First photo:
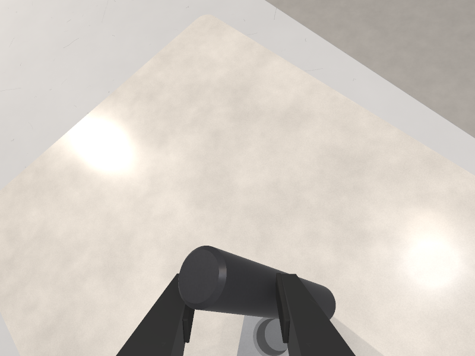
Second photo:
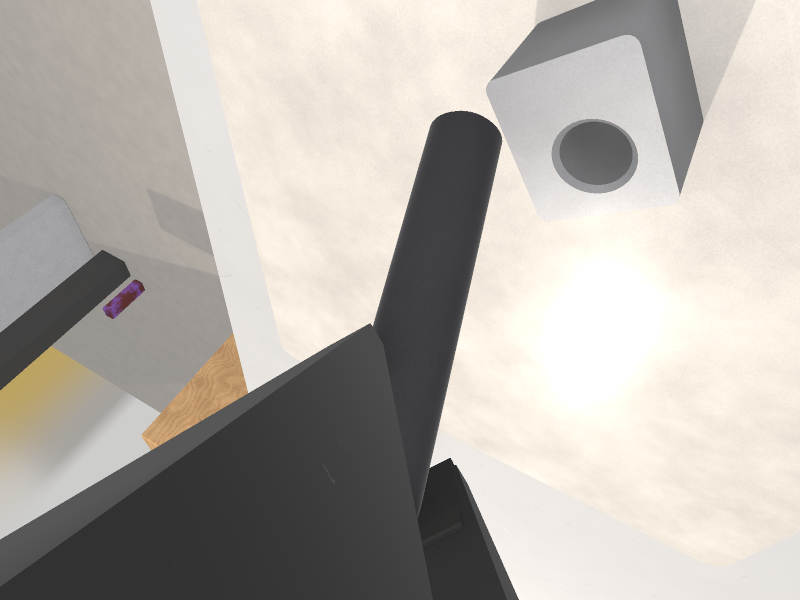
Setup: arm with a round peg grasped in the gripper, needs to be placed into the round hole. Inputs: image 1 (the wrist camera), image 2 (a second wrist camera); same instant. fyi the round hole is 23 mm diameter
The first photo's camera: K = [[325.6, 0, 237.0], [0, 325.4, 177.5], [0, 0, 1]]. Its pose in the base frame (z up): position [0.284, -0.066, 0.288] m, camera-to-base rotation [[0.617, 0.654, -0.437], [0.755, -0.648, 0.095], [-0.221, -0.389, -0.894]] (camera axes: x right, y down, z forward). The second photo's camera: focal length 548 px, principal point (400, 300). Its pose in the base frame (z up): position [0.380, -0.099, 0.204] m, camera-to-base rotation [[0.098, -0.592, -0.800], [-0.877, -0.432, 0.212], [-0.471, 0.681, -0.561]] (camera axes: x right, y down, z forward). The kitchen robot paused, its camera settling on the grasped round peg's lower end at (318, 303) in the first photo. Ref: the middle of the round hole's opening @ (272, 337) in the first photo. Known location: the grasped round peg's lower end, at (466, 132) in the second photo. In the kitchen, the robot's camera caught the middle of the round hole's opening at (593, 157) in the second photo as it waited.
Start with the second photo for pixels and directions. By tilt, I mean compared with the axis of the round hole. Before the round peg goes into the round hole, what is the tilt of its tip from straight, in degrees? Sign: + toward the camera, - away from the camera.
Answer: +12.8°
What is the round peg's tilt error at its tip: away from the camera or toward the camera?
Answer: The tip is off by 12.8° toward the camera.
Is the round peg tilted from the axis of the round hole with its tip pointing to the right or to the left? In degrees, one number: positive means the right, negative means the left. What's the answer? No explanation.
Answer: -17.3
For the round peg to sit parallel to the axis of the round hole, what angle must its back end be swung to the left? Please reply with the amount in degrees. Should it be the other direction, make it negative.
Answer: 17.3
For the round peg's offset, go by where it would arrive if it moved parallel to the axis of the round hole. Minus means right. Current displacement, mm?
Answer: 37.5 mm
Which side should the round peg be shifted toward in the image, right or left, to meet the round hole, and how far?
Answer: Right, 37.5 mm
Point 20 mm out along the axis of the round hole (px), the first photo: (268, 338)
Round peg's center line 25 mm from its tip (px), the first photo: (302, 300)
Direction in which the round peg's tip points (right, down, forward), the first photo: [0.56, 0.37, 0.74]
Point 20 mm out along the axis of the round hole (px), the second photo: (574, 193)
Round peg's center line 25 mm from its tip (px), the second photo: (449, 200)
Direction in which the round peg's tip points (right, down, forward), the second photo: [0.25, -0.90, 0.36]
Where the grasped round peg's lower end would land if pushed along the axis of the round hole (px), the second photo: (490, 102)
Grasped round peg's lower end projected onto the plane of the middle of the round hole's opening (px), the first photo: (318, 305)
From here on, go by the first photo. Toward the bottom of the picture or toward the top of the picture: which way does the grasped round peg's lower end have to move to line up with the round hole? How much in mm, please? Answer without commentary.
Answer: 19.7 mm down
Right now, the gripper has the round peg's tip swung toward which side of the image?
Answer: Right
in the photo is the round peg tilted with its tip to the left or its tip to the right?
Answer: right
